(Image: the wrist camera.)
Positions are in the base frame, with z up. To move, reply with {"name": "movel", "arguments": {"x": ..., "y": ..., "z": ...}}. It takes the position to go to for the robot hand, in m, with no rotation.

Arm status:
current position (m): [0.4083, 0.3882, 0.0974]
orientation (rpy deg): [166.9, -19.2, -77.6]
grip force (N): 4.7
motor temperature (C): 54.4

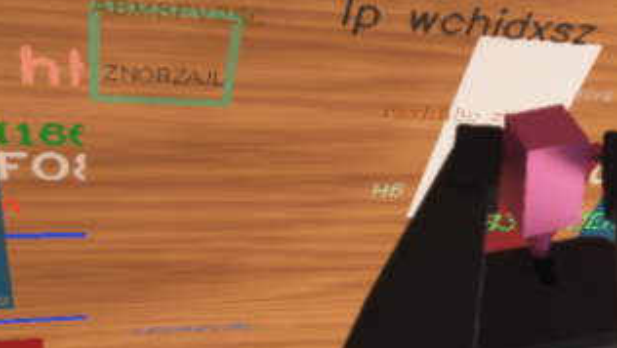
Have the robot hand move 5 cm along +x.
{"name": "movel", "arguments": {"x": 0.4583, "y": 0.3882, "z": 0.0974}}

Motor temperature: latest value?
54.4 C
